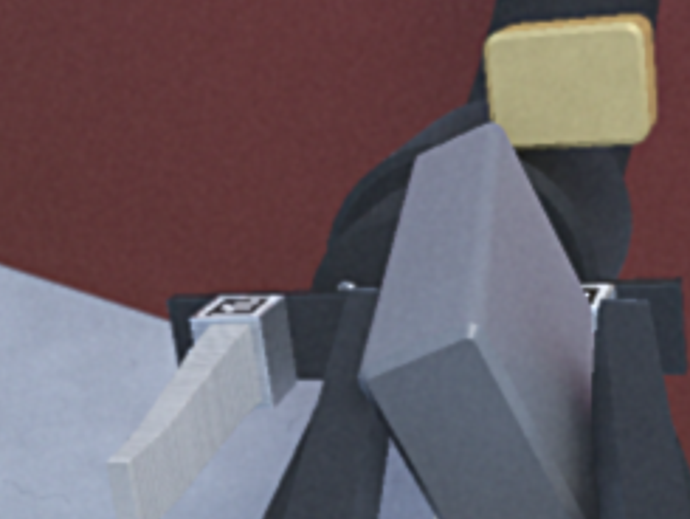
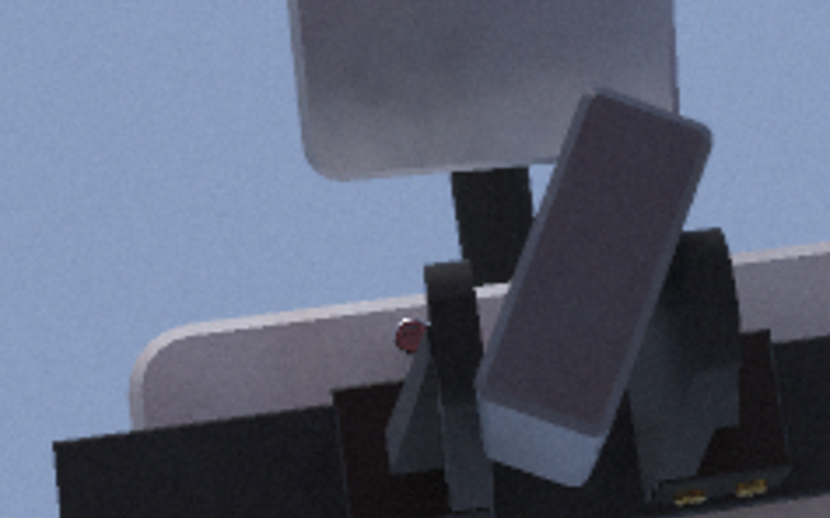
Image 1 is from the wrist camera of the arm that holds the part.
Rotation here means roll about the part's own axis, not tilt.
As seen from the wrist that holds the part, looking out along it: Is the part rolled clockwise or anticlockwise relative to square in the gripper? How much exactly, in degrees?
anticlockwise, 28°
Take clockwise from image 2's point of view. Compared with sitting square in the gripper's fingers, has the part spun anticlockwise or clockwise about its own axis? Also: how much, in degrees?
clockwise, 28°
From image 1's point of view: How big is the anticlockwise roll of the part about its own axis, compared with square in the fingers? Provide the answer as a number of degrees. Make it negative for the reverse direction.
28
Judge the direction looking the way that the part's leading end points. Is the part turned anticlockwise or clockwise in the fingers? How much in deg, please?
anticlockwise, 28°
